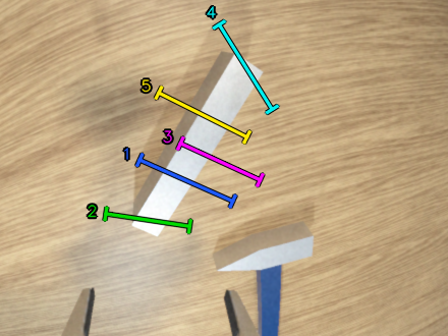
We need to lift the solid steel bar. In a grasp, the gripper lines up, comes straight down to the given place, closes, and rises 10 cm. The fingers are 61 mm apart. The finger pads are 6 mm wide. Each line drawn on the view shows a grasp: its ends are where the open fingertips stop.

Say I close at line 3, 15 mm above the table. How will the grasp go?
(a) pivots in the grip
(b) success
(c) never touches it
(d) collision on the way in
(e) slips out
d
